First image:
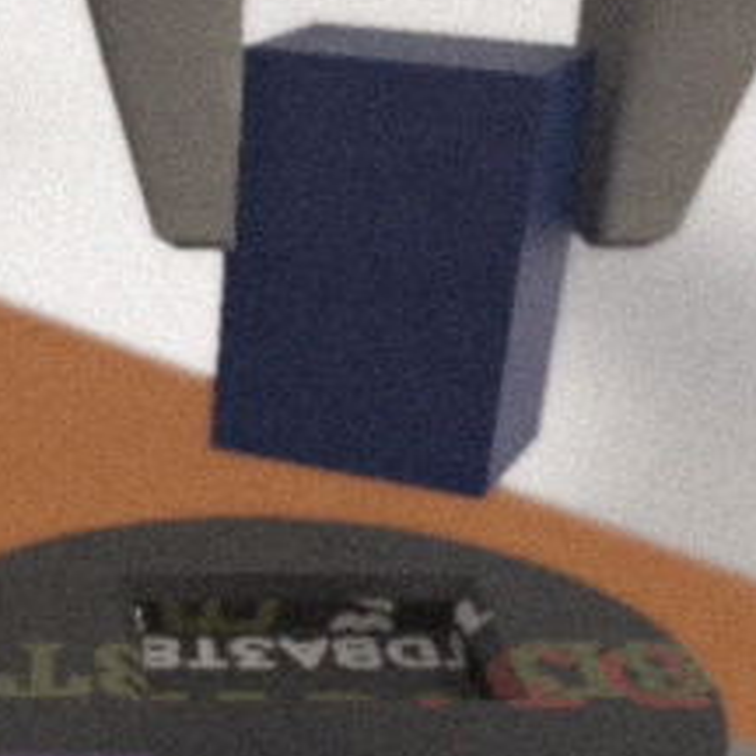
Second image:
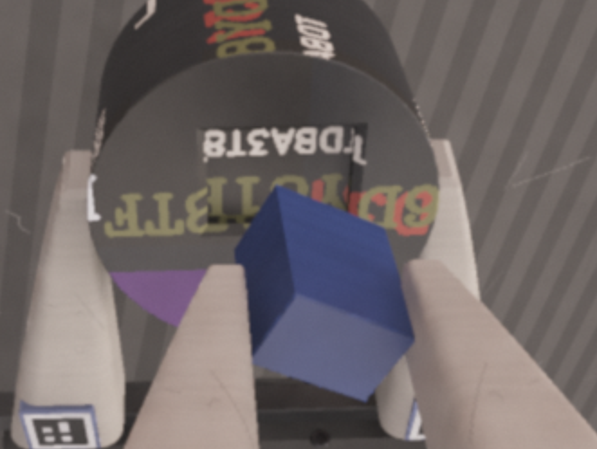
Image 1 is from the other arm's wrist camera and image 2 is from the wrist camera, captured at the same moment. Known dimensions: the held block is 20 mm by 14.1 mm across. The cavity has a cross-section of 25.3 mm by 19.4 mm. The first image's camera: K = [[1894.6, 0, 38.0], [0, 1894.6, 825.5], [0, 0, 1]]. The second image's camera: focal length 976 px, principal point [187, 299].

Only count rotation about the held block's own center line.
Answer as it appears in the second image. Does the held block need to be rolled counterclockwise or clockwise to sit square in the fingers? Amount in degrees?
27° counterclockwise
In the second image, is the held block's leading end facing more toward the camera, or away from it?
Away
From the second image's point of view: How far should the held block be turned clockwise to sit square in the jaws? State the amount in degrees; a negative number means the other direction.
-27
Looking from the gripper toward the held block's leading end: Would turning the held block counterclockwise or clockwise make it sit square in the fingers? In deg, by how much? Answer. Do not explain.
27° counterclockwise
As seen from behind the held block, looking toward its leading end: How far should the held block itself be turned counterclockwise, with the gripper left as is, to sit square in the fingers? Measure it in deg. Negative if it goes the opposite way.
27
